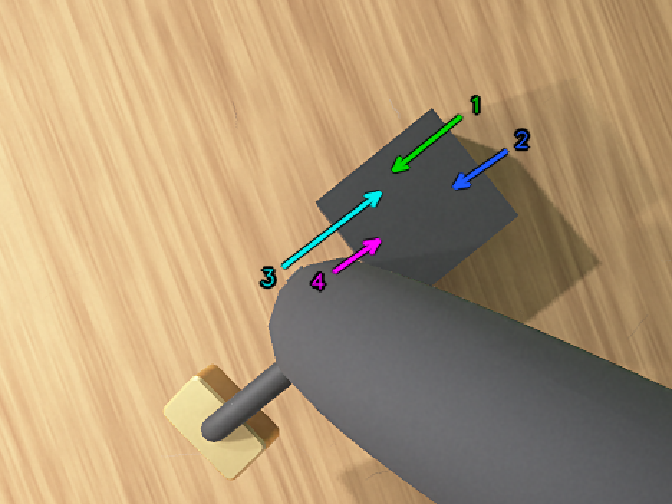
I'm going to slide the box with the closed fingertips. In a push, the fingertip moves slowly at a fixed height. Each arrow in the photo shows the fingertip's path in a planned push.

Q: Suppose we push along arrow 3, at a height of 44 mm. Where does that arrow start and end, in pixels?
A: From [284, 266] to [378, 193]

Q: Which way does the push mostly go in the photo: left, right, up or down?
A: right

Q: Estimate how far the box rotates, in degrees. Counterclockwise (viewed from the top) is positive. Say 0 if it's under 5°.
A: -20
